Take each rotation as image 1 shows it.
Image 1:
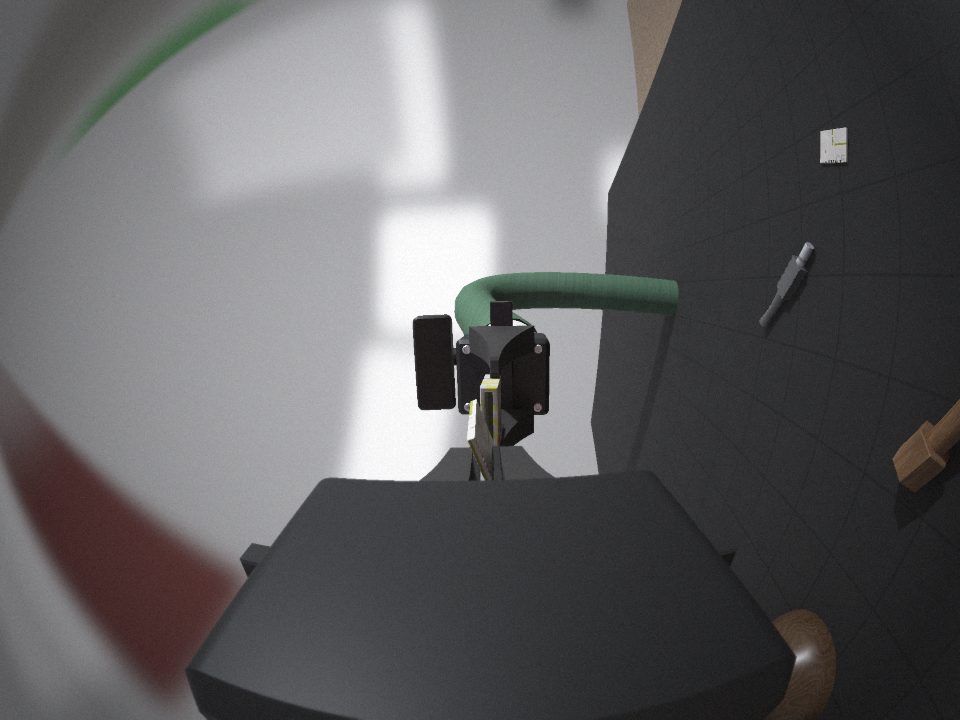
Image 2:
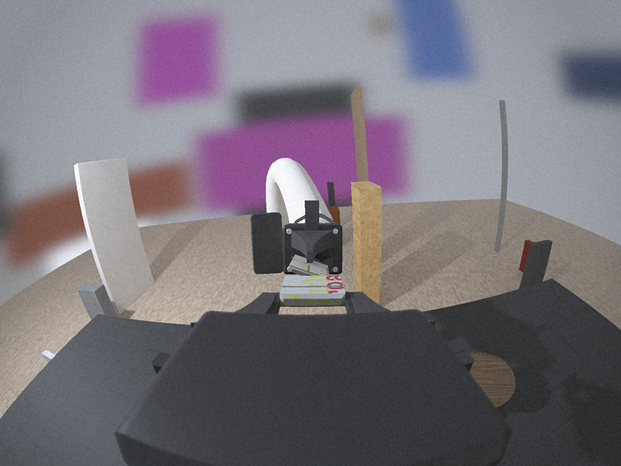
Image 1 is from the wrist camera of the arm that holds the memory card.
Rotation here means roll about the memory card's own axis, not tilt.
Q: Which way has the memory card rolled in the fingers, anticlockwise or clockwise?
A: anticlockwise
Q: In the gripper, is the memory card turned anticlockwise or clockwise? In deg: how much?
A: anticlockwise, 19°
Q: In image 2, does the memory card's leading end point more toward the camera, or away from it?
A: toward
